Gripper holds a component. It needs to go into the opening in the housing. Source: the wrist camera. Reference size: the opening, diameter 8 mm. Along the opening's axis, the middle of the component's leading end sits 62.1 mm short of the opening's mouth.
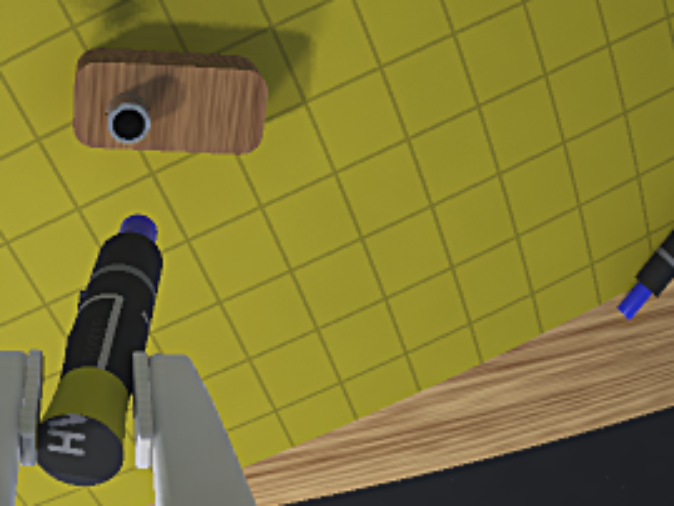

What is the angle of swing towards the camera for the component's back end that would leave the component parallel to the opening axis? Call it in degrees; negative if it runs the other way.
-1

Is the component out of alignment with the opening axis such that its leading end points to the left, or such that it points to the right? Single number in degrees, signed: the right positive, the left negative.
+9

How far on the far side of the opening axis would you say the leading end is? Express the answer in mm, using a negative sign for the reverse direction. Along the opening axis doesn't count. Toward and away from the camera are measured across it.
0

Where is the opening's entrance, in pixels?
[128, 124]

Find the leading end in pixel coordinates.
[139, 230]

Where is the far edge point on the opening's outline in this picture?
[130, 139]

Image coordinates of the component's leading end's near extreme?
[137, 213]

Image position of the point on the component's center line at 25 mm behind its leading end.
[120, 296]

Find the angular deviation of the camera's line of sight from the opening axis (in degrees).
19 degrees

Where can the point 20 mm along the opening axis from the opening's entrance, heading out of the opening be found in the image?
[131, 152]

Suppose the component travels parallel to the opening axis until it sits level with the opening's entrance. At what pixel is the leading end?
[128, 124]

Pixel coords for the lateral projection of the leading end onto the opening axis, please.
[139, 230]
